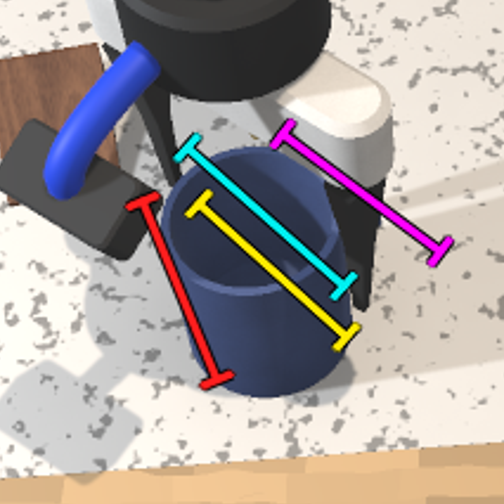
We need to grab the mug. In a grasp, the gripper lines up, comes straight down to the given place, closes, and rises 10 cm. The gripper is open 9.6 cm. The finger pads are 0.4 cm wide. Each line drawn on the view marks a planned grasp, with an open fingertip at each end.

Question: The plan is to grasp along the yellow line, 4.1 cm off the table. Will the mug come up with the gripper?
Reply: Yes.
